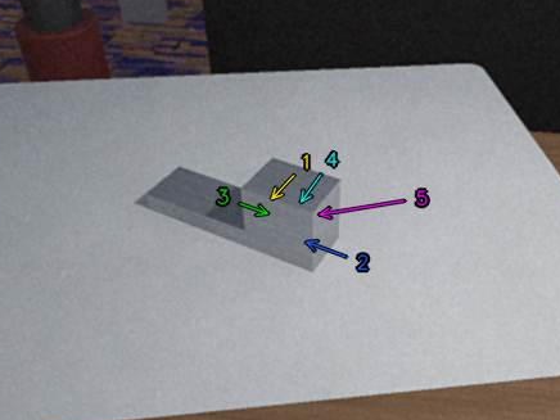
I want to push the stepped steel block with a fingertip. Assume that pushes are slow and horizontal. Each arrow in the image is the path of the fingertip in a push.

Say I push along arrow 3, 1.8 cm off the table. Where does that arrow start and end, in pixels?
From [239, 203] to [267, 213]

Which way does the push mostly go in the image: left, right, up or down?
right

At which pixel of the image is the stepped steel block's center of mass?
[264, 210]

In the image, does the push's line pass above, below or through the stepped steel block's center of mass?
Through it

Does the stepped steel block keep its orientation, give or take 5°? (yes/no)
yes
